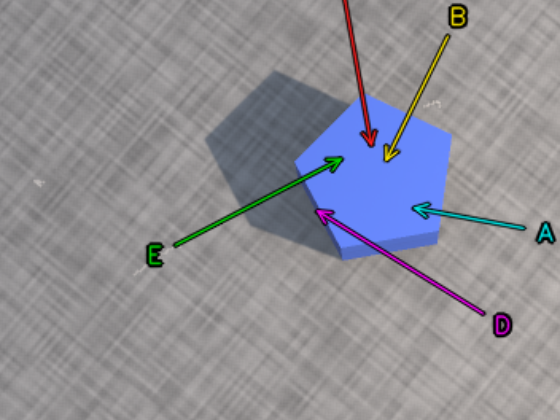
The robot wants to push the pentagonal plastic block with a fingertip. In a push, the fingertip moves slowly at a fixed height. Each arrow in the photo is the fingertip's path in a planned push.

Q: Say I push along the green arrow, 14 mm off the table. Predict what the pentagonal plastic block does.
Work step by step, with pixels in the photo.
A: The push goes from [175, 245] to [340, 159].
In the photo, it goes mostly right.
The center of mass is at [378, 181].
The push's line passes above the center of mass.
Pushing right, above the center of mass, turns it clockwise.
Answer: It slides, and turns clockwise by about 25° (seen from above).
